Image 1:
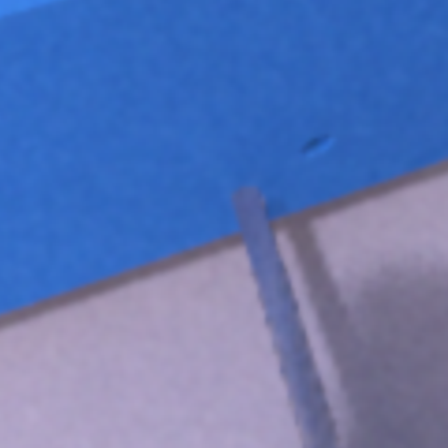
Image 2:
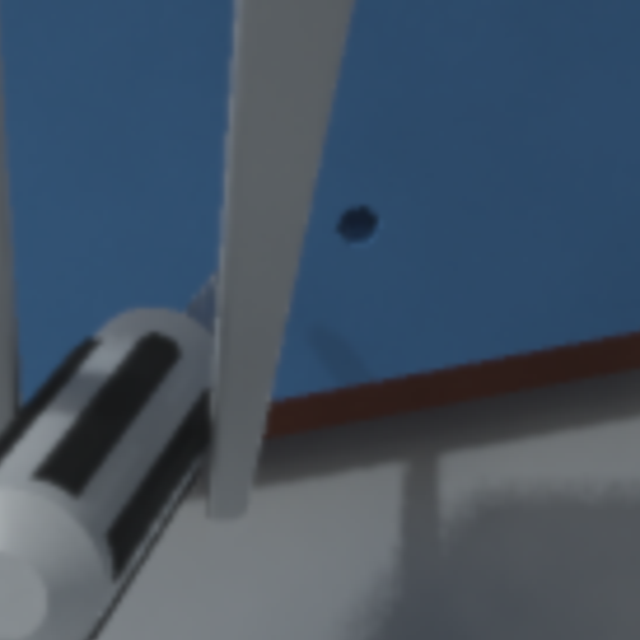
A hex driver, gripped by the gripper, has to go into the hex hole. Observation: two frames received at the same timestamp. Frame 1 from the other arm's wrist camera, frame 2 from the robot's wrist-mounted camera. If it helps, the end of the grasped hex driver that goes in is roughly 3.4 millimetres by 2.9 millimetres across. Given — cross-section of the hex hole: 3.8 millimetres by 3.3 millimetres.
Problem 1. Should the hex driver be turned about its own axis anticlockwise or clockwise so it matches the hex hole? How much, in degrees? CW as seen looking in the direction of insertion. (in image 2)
Can't tell exactly from this view: somewhere between 7 degrees clockwise and 23 degrees anticlockwise. A closer look or another angle would help.
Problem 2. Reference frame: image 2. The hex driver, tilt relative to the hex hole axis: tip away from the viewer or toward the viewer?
away
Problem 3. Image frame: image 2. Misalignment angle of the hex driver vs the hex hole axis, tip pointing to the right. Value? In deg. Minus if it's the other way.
12
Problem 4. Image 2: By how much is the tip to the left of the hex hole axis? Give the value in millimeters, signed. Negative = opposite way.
10
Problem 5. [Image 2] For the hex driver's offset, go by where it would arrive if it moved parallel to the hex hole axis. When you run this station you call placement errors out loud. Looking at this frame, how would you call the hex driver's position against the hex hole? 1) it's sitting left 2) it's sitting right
1
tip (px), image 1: (245, 194)
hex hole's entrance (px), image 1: (316, 146)
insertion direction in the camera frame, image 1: [-0.36, -0.78, 0.51]
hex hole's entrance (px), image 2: (358, 226)
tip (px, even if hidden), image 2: (250, 256)
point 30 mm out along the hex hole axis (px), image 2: (385, 386)
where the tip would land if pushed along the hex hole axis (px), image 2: (249, 243)
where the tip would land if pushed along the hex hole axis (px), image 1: (234, 171)
